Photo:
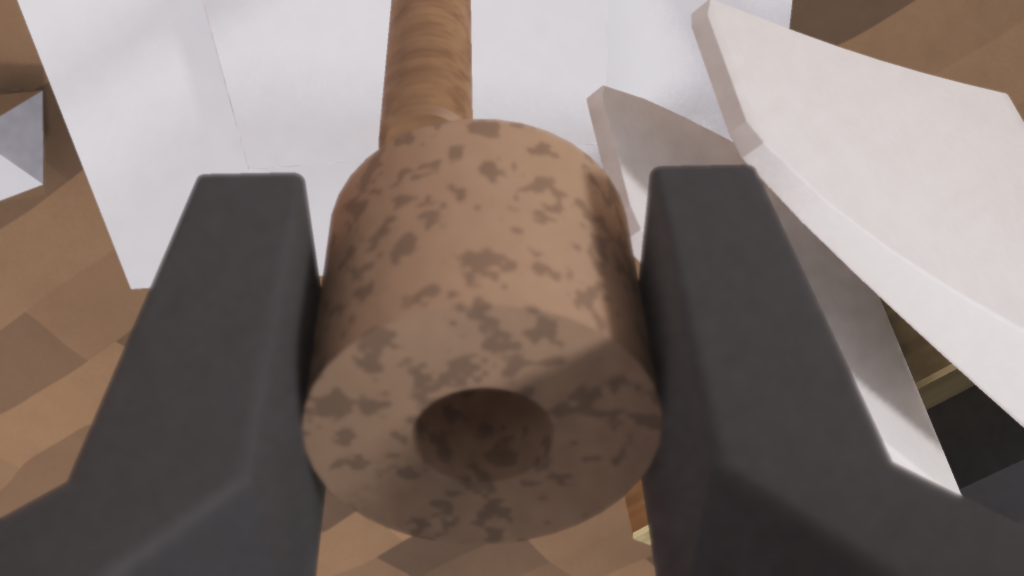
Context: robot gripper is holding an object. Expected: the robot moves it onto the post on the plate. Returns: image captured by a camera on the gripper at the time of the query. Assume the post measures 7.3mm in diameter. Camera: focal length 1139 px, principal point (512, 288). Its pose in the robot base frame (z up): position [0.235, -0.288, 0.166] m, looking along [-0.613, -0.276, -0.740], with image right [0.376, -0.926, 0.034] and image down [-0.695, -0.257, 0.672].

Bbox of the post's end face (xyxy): [384, 114, 466, 181]
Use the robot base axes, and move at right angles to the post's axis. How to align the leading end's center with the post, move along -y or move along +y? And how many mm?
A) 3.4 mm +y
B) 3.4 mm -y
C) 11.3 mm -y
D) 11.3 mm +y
A
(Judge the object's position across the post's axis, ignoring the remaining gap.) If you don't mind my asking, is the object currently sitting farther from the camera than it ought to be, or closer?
closer
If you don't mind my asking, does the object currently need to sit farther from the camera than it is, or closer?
farther
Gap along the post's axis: 12.1 mm
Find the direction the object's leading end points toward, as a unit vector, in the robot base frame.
[-0.01, 0.00, -1.00]
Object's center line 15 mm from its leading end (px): (482, 403)
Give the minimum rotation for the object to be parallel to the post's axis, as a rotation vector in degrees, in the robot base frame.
[0, -1, 0]
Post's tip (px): (425, 148)
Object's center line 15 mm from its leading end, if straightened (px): (482, 405)
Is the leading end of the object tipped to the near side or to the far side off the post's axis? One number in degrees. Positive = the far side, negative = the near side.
0.8
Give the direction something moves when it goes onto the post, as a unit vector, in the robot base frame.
[0.00, 0.00, -1.00]
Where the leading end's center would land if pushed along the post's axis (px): (477, 140)
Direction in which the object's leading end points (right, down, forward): [-0.04, -0.66, 0.75]
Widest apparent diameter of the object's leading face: 297 px
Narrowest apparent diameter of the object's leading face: 231 px
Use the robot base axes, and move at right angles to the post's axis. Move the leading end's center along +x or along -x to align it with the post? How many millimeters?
-x, 2.1 mm
